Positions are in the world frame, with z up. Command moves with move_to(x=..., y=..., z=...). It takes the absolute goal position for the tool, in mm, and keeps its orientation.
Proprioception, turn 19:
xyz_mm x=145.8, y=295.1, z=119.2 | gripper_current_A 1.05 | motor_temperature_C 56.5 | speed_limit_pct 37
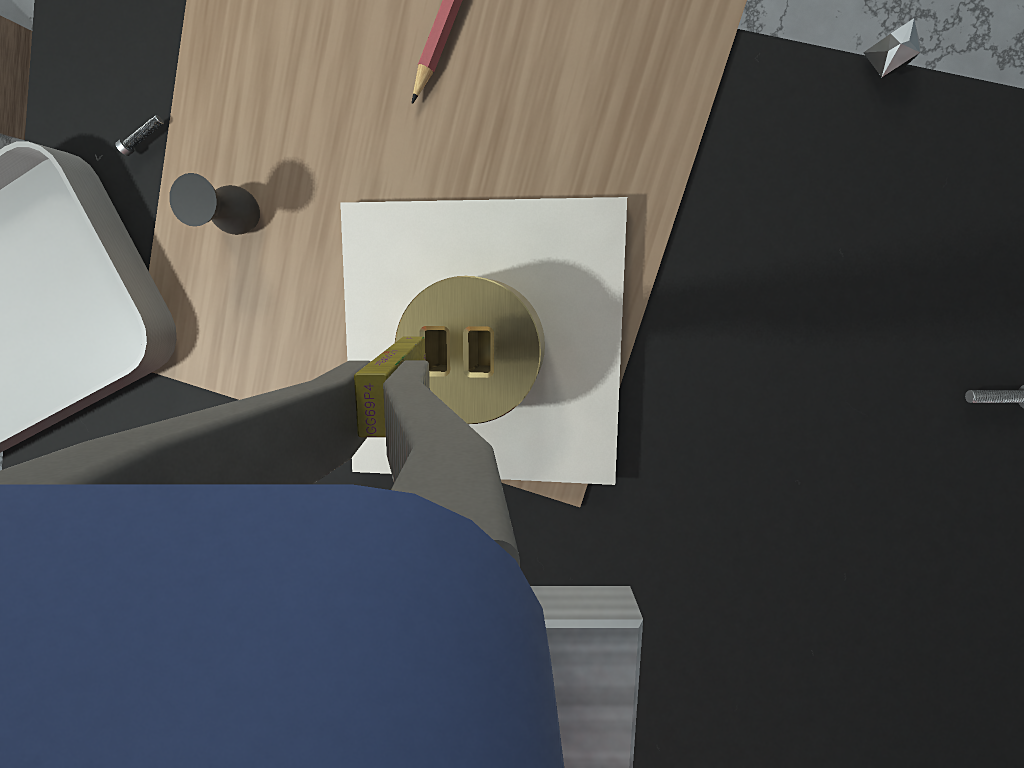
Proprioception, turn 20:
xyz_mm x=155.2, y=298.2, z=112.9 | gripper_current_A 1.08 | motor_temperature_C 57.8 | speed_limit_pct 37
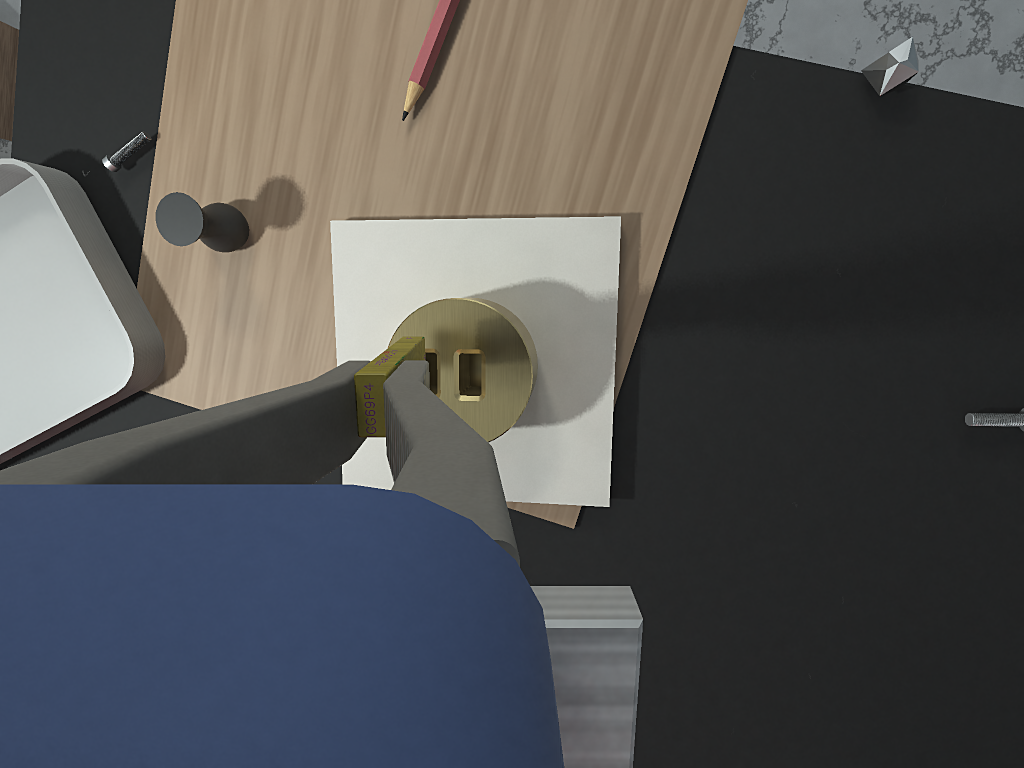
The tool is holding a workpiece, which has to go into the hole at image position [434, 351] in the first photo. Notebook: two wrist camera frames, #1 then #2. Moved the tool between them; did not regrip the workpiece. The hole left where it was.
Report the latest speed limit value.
37%
